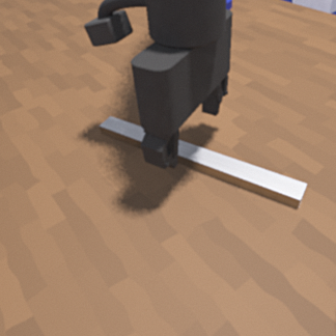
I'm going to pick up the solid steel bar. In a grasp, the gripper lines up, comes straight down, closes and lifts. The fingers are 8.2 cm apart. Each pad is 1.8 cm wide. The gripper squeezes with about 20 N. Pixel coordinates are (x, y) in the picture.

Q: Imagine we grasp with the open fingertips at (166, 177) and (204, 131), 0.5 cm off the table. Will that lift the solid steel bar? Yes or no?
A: Yes
